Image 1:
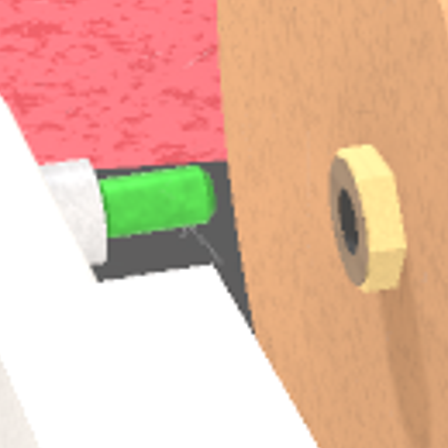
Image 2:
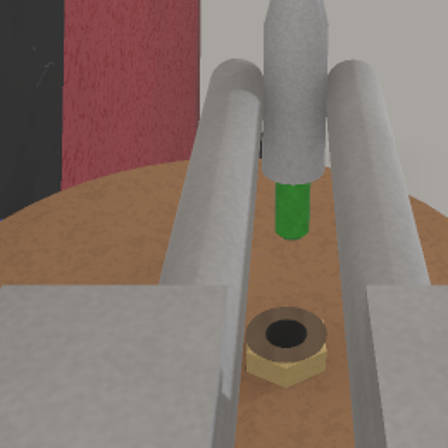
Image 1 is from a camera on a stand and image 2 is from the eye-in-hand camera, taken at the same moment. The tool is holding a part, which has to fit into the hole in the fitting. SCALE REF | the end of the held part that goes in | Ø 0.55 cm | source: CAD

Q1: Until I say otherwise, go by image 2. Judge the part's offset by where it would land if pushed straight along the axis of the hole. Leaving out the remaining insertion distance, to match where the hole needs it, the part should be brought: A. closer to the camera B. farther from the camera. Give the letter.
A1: A

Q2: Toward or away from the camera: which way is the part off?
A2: Away from the camera

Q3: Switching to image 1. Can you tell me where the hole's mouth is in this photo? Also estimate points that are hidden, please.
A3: (348, 221)

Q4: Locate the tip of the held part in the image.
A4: (209, 192)

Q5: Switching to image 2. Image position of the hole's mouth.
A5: (286, 333)

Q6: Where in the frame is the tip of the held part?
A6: (291, 233)

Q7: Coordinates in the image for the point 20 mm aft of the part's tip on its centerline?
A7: (294, 114)

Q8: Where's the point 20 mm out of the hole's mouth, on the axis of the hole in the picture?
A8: (288, 210)

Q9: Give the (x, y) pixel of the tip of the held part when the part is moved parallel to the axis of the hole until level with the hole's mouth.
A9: (290, 295)

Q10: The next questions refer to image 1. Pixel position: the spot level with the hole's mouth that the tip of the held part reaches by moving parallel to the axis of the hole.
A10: (321, 175)

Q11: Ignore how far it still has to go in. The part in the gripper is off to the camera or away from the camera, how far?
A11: Away from the camera, 7.5 mm.

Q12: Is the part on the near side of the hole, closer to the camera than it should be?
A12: No
